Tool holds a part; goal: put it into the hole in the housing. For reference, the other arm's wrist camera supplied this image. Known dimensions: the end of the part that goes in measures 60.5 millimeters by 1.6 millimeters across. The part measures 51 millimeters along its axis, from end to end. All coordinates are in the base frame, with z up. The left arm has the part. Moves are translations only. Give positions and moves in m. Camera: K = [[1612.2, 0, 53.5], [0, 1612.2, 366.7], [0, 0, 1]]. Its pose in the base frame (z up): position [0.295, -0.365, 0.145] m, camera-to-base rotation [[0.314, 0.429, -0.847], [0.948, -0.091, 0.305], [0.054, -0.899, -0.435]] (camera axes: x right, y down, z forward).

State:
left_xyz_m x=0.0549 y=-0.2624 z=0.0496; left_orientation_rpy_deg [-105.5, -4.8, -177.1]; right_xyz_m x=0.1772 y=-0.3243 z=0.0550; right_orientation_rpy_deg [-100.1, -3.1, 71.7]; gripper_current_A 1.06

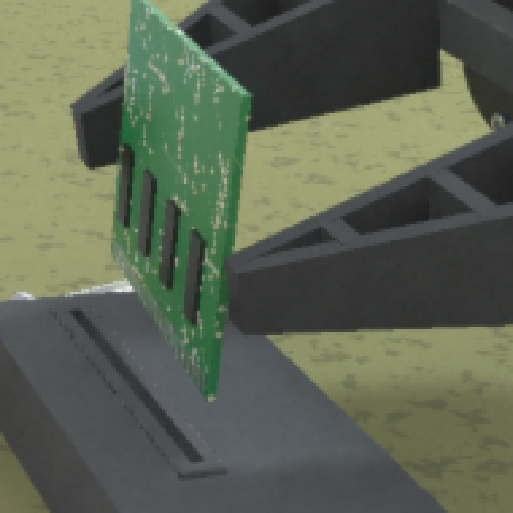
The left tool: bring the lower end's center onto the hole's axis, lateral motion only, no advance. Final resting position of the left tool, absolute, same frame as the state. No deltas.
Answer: x=0.0592 y=-0.2686 z=0.0496
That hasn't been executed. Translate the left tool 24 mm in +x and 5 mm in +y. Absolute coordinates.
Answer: x=0.0789 y=-0.2574 z=0.0496
